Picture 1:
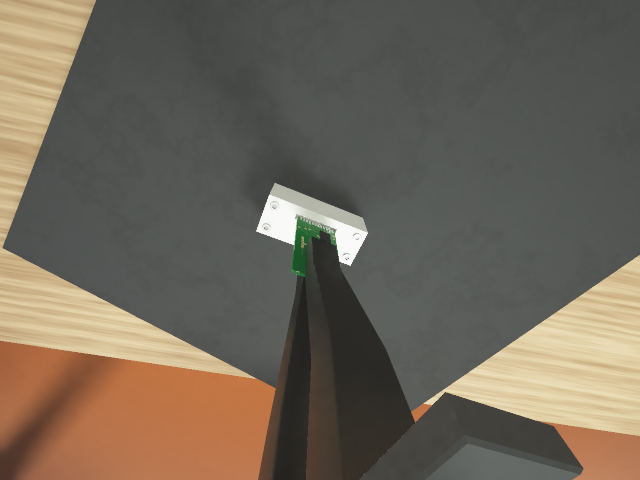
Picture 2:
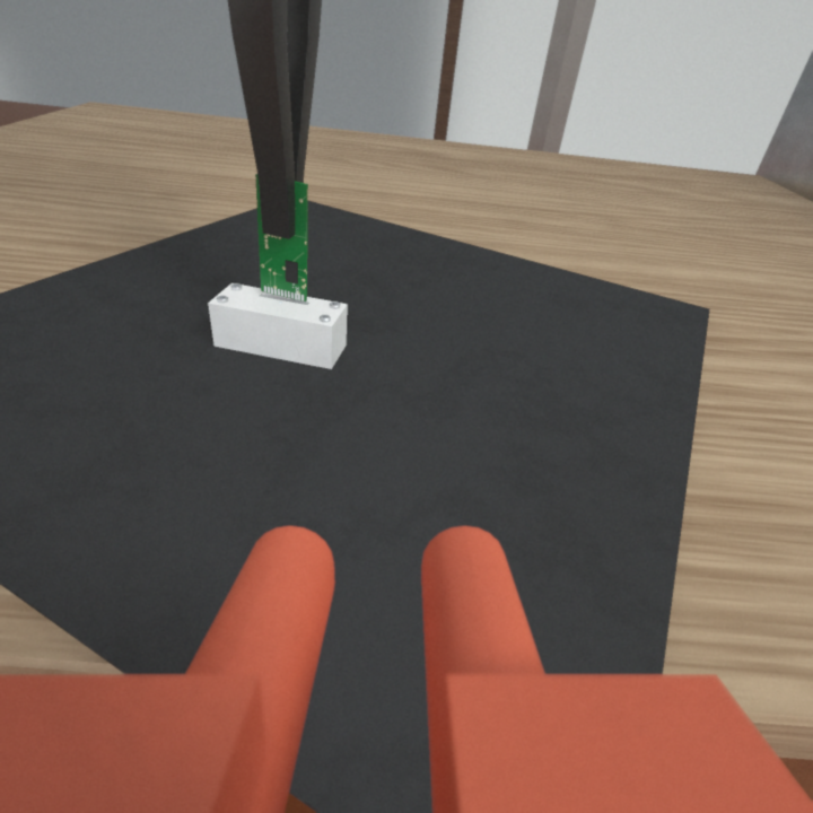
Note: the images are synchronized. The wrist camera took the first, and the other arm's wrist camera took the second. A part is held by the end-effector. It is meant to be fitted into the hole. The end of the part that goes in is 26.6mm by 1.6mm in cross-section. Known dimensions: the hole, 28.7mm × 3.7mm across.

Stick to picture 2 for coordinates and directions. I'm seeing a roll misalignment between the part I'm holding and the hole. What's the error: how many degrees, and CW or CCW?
2° CW
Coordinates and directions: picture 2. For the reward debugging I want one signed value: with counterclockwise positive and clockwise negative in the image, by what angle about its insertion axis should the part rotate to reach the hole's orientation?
2°
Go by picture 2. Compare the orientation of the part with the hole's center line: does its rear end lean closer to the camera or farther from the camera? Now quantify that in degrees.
1 degree closer
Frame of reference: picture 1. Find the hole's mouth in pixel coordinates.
(315, 224)
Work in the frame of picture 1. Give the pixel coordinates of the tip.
(315, 224)
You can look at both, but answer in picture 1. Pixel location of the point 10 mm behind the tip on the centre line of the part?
(316, 231)
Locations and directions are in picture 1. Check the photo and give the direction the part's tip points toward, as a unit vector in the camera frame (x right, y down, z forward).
[-0.03, -0.47, 0.88]
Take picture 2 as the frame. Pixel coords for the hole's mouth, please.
(284, 299)
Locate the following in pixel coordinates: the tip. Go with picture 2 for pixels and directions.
(284, 296)
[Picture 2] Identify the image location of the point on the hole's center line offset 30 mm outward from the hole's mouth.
(281, 246)
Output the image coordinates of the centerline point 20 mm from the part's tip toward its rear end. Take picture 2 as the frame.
(283, 262)
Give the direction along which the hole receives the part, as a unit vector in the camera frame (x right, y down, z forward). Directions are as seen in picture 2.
[-0.09, 0.80, 0.60]
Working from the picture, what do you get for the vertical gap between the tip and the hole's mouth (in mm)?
1.5
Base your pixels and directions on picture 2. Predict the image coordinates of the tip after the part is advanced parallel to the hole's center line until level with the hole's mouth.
(284, 298)
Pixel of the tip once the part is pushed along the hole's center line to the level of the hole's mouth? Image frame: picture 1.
(316, 223)
